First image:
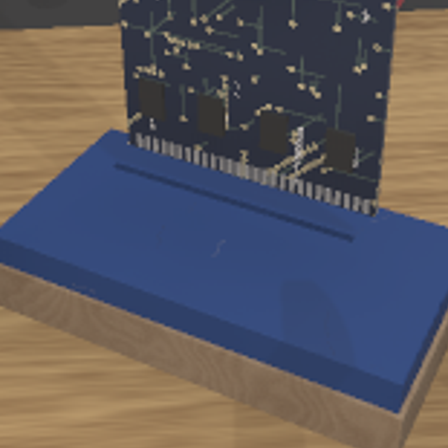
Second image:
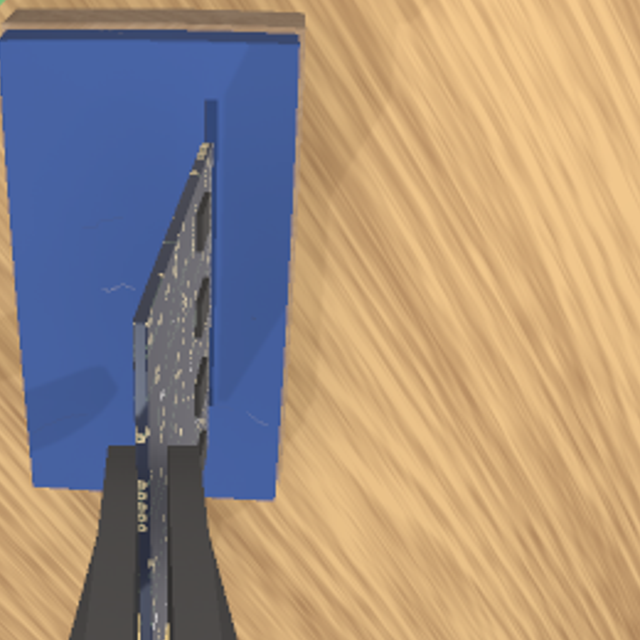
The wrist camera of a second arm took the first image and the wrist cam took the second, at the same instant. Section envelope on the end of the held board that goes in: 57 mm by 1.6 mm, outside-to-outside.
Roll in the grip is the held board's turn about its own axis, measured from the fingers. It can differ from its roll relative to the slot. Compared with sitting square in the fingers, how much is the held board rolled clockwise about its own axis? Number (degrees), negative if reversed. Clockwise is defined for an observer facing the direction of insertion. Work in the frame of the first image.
-1
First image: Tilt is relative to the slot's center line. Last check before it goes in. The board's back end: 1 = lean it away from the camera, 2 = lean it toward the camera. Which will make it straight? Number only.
1
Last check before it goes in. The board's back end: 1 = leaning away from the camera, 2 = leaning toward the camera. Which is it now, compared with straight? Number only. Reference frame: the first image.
2
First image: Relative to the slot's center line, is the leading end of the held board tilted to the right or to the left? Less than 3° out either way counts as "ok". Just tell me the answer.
ok
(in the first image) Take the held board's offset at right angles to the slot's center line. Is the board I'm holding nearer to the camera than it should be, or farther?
It's nearer than it should be.
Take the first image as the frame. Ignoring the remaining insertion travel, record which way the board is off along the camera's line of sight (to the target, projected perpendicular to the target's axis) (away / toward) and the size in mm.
Toward, 1.9 mm
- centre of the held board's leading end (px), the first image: [246, 177]
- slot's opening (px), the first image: [227, 200]
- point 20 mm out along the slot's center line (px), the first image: [229, 121]
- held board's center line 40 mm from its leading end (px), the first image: [247, 10]
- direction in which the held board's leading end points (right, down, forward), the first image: [0.04, 0.83, 0.56]
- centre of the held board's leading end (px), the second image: [205, 306]
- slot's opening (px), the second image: [209, 262]
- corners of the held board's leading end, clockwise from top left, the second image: [202, 147], [212, 147], [207, 444], [198, 443]
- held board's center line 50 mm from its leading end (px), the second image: [154, 490]
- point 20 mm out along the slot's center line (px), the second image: [200, 319]
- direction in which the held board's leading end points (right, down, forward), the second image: [0.17, -0.56, 0.81]
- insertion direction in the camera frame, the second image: [0.11, -0.57, 0.82]
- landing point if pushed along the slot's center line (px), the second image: [208, 285]
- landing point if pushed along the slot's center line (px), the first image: [245, 206]
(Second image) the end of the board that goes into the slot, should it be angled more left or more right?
left
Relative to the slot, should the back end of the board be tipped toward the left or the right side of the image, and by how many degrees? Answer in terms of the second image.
Toward the right side, 3 degrees
